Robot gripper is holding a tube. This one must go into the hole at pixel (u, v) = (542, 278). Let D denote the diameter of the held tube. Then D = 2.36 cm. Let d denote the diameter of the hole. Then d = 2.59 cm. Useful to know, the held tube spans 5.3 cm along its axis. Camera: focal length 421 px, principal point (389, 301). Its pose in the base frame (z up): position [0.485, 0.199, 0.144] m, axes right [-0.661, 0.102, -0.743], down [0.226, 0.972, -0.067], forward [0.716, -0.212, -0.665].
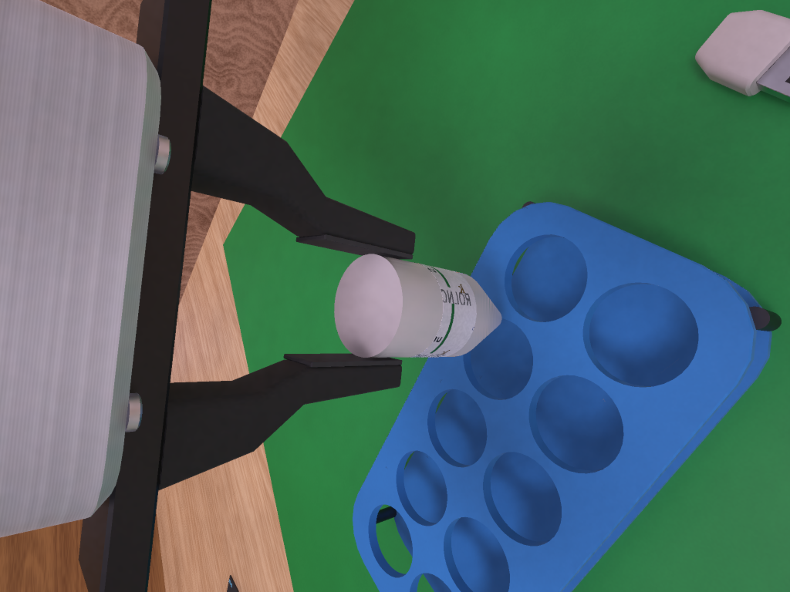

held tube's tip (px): (493, 318)
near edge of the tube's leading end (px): (501, 319)
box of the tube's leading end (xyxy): [485, 309, 501, 327]
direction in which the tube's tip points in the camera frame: [0.72, 0.08, 0.69]
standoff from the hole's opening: 3 mm
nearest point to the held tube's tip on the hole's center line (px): (537, 277)
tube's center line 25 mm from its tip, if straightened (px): (440, 314)
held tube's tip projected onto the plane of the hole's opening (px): (498, 318)
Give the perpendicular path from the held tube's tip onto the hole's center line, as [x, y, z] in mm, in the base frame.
[-16.9, -8.8, 0.0]
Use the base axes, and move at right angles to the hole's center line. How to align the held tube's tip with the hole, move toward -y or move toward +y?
-y
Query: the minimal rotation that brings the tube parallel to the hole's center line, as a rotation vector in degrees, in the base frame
[0, 2, 0]
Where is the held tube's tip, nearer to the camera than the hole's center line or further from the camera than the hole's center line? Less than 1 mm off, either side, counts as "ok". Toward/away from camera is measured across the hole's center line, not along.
further
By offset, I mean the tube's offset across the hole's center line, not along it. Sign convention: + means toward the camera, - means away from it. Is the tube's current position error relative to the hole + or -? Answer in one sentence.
The error is -.
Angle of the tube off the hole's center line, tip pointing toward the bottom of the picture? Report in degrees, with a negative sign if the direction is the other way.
1
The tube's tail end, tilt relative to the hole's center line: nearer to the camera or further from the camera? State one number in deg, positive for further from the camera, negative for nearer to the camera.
-2
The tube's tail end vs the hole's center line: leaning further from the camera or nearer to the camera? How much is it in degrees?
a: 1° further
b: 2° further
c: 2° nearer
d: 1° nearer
c
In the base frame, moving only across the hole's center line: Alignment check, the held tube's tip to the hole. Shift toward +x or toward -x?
-x
